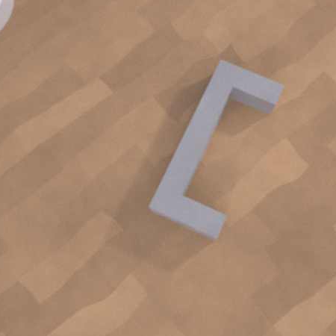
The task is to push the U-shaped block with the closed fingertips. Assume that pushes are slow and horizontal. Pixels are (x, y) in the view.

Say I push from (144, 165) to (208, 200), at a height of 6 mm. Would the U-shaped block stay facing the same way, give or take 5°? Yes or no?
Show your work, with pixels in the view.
In the view, it goes mostly right.
The center of mass is at (208, 143).
The push's line passes below the center of mass.
Pushing right, below the center of mass, turns it counterclockwise.
Answer: No
